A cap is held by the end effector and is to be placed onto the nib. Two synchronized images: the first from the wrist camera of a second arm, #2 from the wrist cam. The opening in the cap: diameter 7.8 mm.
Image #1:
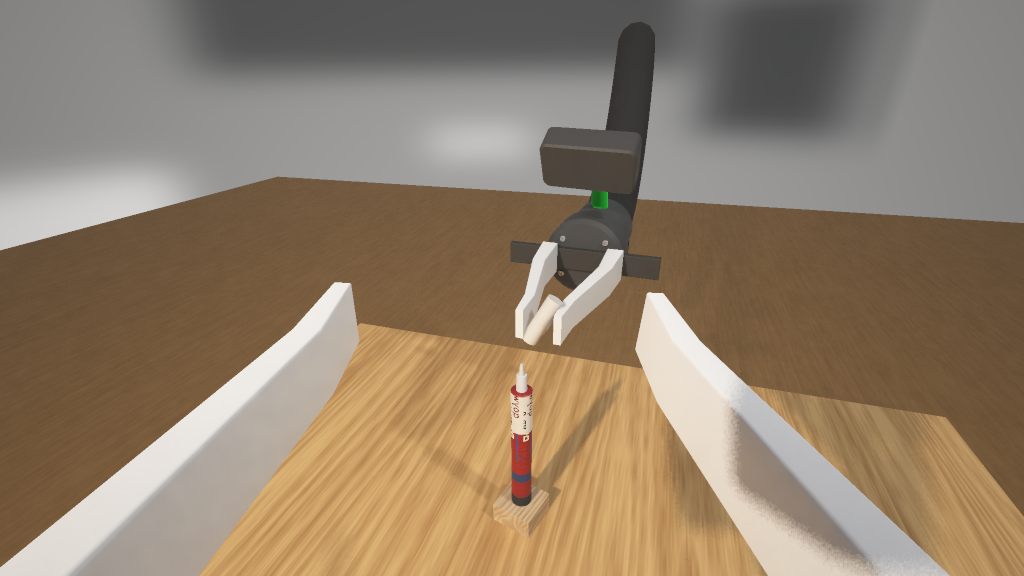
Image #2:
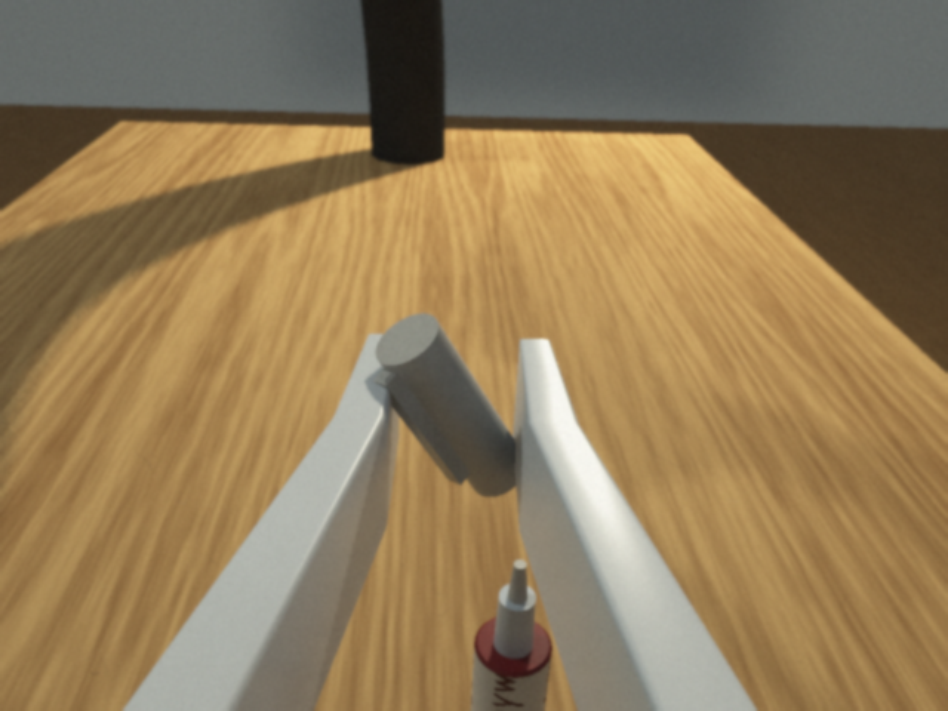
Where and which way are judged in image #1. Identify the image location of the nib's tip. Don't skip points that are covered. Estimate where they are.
[521, 364]

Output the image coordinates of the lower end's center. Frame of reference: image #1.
[528, 340]

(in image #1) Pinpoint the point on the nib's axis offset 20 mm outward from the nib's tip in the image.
[521, 337]

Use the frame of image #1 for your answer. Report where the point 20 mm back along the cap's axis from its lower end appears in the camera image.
[545, 314]

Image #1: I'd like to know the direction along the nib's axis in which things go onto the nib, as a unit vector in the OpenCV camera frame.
[0.01, 0.90, 0.44]

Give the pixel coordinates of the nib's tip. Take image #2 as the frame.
[520, 564]

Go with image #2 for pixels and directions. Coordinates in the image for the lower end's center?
[499, 472]

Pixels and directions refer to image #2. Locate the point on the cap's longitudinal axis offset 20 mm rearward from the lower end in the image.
[443, 392]

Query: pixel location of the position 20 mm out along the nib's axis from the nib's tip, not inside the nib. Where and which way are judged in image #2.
[528, 471]

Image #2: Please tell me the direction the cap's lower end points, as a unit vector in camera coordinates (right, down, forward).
[0.43, 0.68, 0.60]

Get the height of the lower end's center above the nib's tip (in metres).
0.0192 m

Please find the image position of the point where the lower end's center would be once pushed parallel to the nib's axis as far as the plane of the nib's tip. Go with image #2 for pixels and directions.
[493, 560]

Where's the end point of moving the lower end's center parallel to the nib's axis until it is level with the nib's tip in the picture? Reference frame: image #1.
[528, 366]

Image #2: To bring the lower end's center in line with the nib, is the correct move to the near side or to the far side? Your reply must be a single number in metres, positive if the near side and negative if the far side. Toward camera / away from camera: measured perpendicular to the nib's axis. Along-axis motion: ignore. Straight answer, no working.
0.0003

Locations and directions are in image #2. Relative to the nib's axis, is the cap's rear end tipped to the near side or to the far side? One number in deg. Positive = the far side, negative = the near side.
-15

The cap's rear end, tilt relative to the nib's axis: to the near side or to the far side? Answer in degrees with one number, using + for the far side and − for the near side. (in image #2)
-15

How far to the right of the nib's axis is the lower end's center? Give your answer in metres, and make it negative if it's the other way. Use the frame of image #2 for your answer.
-0.0046

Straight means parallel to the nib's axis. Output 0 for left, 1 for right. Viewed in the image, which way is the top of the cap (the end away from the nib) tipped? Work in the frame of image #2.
0

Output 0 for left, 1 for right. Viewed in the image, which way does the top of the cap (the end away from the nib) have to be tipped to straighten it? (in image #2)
1

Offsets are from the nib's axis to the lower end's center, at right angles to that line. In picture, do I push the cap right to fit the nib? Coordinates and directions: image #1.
No
